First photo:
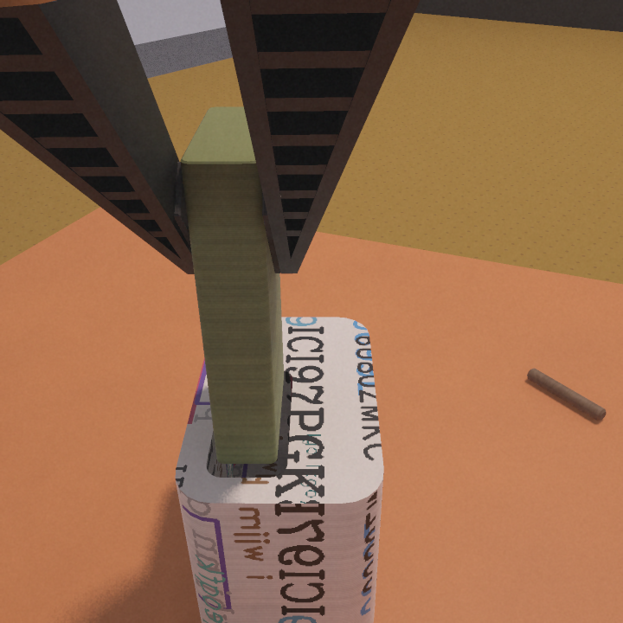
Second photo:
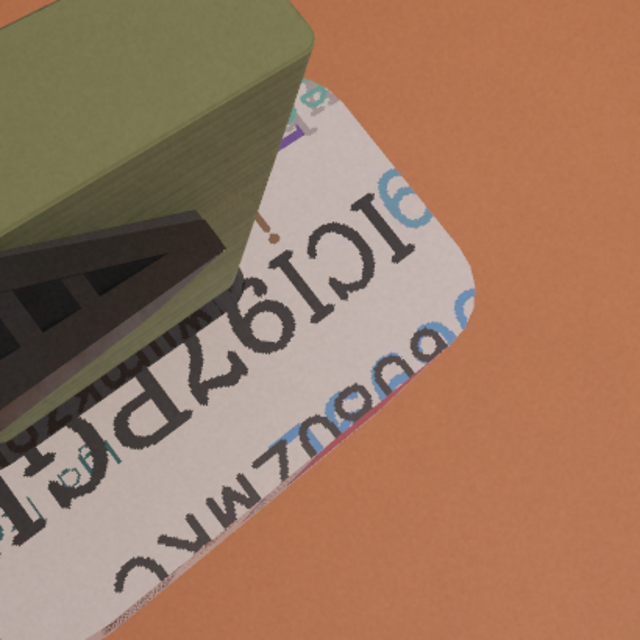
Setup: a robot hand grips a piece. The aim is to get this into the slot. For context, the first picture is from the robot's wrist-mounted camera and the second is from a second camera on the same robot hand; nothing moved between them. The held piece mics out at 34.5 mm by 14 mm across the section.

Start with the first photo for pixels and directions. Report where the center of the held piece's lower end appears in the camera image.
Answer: (253, 414)
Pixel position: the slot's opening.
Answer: (253, 418)
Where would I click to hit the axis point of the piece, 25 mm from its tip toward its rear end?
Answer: (246, 331)
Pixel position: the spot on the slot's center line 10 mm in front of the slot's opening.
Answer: (250, 387)
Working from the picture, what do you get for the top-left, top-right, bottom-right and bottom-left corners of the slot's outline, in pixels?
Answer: (225, 369), (293, 369), (286, 477), (203, 477)
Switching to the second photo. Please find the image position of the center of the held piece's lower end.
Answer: (93, 316)
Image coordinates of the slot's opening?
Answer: (84, 323)
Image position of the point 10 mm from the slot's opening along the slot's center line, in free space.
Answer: (82, 303)
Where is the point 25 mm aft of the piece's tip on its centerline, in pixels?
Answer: (91, 260)
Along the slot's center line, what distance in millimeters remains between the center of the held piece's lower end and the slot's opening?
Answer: 0.2 mm
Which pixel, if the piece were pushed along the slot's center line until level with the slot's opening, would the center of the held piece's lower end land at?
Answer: (93, 316)
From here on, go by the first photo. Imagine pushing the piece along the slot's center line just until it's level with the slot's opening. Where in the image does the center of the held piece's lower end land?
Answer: (253, 414)
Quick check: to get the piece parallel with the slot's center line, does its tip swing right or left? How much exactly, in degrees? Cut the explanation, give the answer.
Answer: 0°
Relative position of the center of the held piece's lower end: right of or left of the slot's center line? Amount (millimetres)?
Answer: 0.1 mm right
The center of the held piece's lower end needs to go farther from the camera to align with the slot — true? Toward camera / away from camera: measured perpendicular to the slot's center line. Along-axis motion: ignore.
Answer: no
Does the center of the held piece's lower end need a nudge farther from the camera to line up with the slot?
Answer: no
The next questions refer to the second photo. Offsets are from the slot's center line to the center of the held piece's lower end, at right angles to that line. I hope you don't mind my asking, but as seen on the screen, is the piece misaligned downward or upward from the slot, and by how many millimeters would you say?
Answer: Upward, 1.0 mm
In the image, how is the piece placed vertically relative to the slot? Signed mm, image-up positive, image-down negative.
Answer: +1.0 mm
